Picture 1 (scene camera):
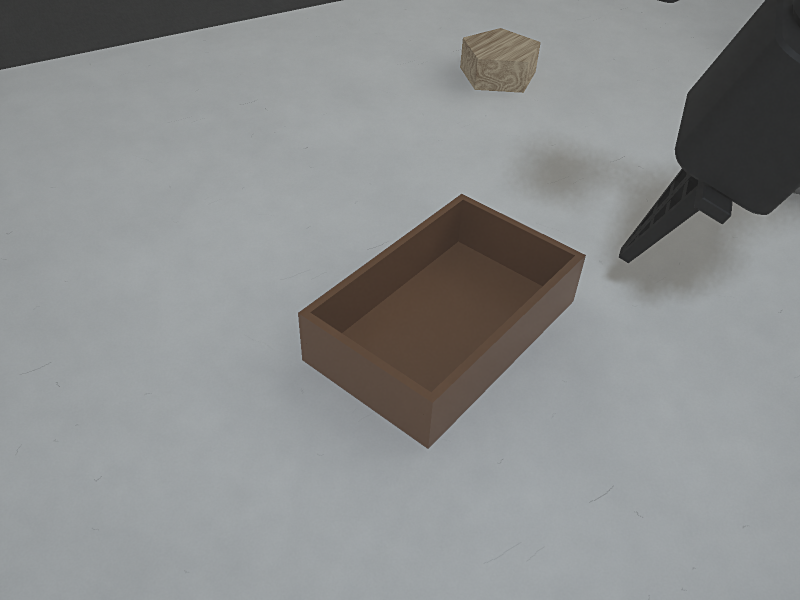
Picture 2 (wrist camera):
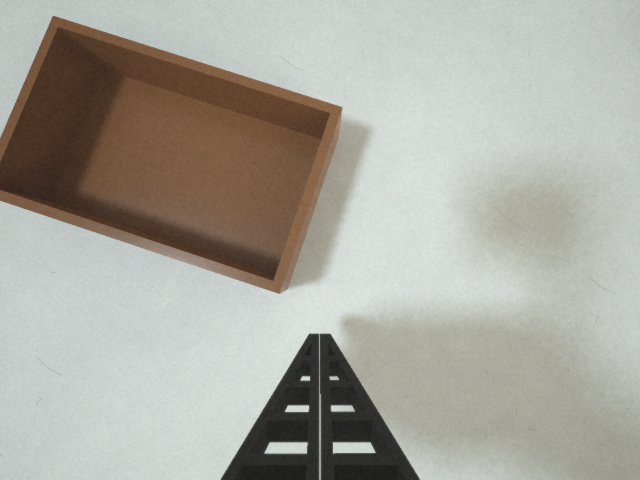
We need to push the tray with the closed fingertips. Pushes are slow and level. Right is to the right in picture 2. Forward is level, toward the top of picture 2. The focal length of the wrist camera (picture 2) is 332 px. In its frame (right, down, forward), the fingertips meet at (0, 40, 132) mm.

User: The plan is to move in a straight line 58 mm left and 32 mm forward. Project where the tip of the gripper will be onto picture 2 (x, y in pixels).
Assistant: (176, 258)

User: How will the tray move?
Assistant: It slides along with almost no turn.

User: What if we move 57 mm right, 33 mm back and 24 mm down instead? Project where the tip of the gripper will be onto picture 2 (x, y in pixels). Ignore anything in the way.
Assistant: (442, 402)
